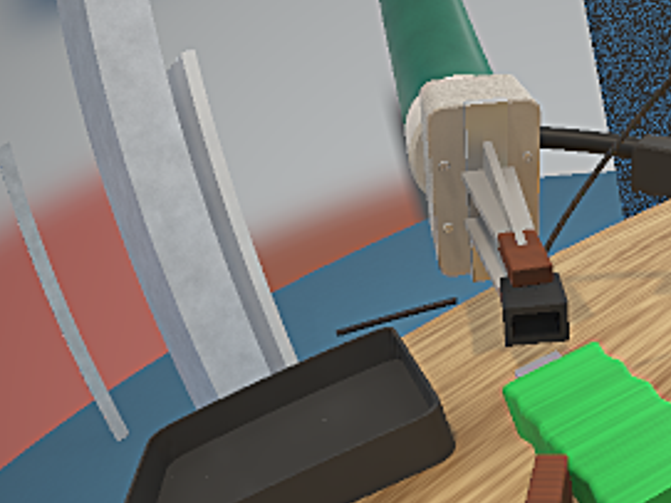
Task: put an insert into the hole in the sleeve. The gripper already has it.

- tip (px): (537, 369)
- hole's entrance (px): (536, 325)
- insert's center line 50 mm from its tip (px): (622, 453)
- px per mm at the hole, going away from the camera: 2.7
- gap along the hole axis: 26.4 mm
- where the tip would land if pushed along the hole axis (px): (531, 332)
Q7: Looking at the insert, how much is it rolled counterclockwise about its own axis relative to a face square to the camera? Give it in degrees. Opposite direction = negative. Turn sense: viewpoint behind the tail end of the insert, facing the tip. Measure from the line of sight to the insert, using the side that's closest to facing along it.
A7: -23
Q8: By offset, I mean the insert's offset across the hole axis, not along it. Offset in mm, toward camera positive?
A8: -2.2 mm
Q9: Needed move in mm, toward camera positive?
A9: 2.2 mm
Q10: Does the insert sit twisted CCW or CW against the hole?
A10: It sits twisted 13° CCW.
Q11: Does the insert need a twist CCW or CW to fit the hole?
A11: It needs a 13° twist CW.
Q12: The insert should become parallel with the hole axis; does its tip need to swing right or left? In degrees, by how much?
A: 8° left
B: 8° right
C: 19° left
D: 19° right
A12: D
